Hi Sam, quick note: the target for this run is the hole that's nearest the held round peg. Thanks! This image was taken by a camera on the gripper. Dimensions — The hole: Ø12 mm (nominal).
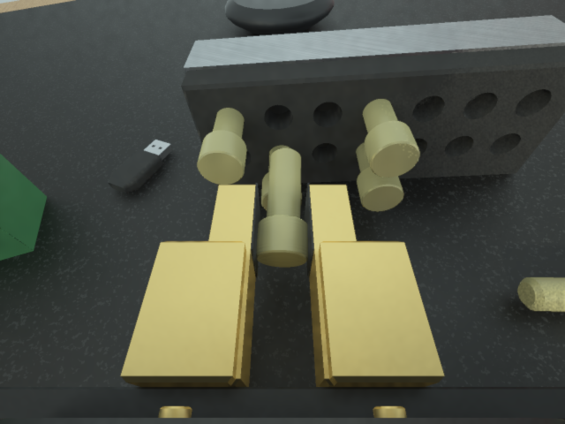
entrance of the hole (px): (278, 117)
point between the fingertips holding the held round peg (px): (282, 201)
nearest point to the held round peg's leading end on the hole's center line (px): (277, 149)
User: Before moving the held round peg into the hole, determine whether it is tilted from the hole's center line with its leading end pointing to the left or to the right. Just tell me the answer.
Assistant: right
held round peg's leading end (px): (285, 154)
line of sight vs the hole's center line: 34°
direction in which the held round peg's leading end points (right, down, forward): [0.04, -0.89, 0.45]
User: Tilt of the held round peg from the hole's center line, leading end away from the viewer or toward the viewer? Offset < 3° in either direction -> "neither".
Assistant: toward
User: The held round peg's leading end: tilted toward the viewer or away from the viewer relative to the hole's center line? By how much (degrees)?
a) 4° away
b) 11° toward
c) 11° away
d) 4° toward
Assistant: b
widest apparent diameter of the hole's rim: 29 px
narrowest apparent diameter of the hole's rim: 25 px
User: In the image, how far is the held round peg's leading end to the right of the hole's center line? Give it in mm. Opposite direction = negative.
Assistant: 3.0
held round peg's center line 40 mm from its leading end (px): (281, 255)
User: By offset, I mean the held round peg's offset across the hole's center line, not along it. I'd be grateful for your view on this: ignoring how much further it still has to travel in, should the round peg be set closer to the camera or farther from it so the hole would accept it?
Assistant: closer
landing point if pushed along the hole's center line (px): (285, 123)
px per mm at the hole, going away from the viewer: 2.1
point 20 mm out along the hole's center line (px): (277, 149)
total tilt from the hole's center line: 11°
